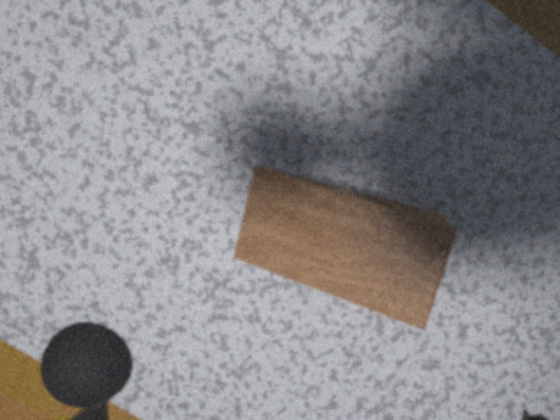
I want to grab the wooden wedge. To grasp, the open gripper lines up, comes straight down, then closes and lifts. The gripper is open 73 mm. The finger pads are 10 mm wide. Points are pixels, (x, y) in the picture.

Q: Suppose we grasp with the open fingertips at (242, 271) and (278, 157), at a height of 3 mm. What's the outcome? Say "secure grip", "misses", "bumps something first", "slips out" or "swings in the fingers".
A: secure grip
